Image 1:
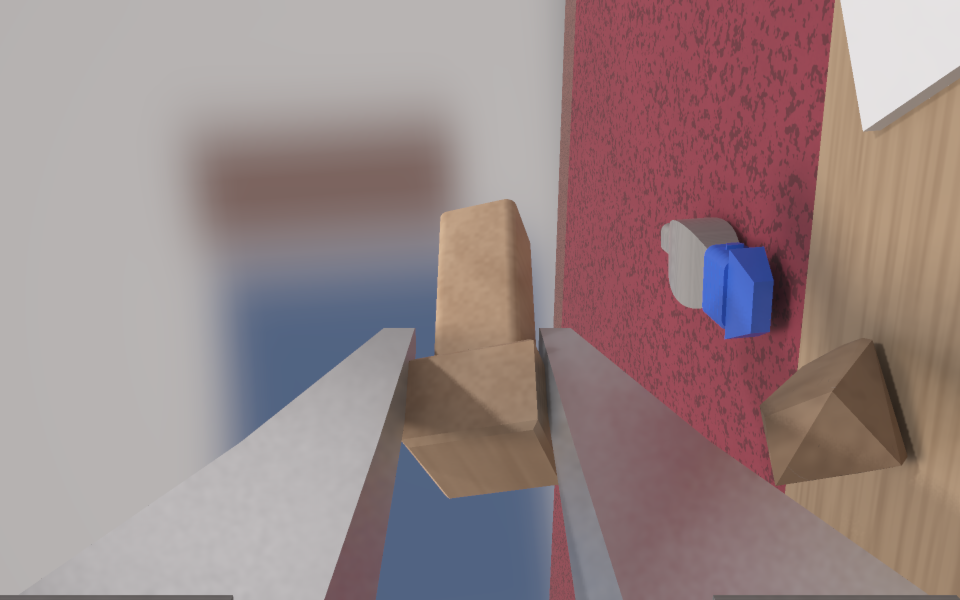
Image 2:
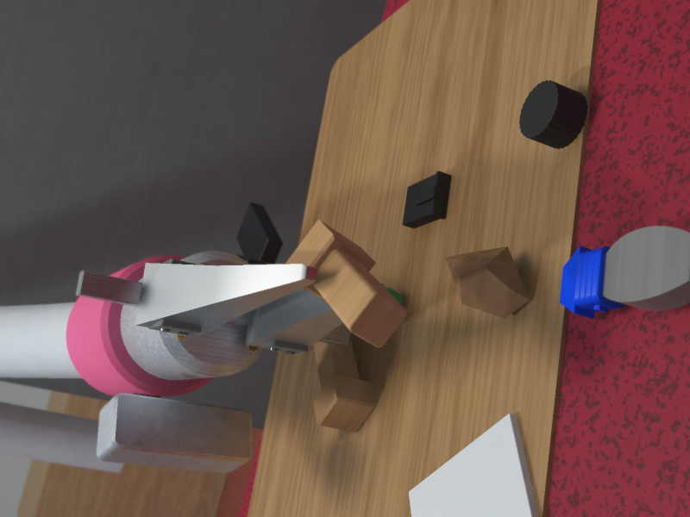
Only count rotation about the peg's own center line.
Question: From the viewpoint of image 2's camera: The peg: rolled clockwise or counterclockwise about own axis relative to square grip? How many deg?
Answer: Clockwise, 17 degrees
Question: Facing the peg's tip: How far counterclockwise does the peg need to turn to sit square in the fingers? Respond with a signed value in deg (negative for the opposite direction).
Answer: 17
